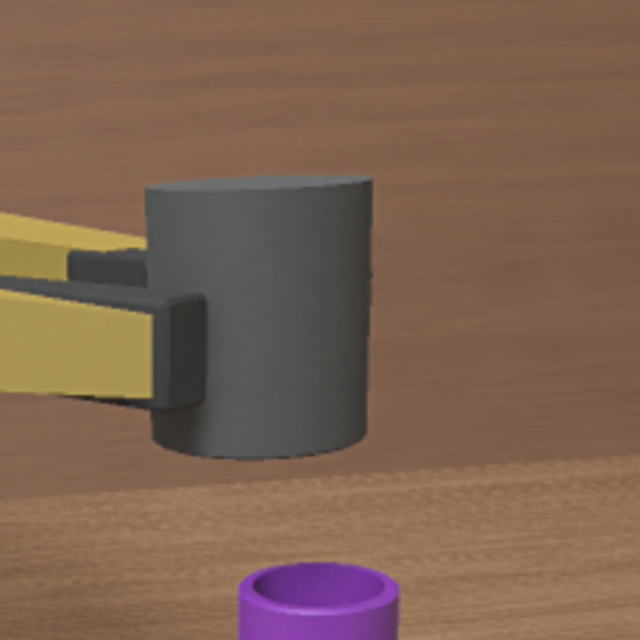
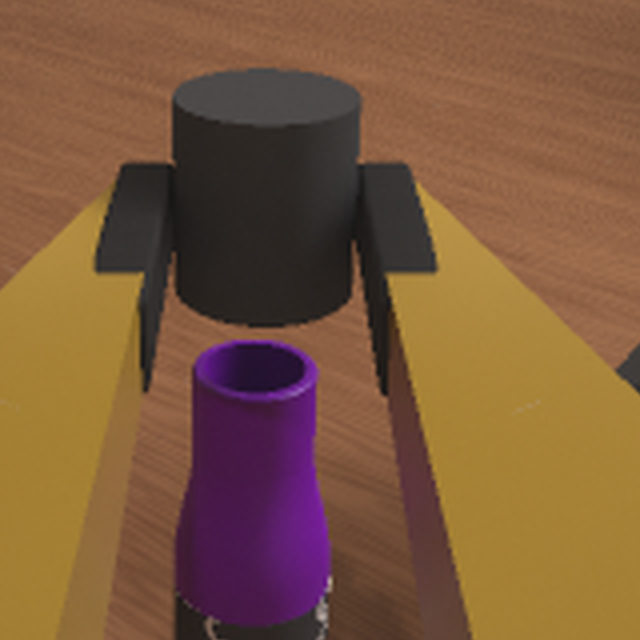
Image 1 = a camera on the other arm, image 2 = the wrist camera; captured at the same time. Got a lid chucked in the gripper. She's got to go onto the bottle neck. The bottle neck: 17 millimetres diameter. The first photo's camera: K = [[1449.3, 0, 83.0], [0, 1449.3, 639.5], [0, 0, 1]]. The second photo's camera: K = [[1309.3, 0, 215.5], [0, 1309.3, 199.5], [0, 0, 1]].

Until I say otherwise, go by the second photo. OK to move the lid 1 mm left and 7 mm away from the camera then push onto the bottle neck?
Yes. It's already straight, so go ahead.
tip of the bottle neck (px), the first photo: (318, 585)
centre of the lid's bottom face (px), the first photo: (258, 435)
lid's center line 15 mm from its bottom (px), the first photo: (257, 290)
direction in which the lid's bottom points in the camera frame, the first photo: [0.04, 0.94, 0.35]
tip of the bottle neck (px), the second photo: (254, 367)
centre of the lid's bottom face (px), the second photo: (263, 287)
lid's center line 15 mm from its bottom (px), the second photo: (265, 177)
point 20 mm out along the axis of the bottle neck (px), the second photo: (257, 232)
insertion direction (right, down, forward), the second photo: [0.00, 0.93, 0.37]
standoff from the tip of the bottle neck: 15 mm
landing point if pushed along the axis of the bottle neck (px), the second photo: (261, 394)
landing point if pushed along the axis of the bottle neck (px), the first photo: (258, 575)

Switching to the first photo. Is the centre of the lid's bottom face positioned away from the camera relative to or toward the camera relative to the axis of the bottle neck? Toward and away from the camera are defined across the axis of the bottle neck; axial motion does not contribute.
away

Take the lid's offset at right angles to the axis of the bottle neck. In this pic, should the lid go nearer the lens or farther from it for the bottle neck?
Nearer

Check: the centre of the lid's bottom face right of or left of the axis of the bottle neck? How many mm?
6 mm left
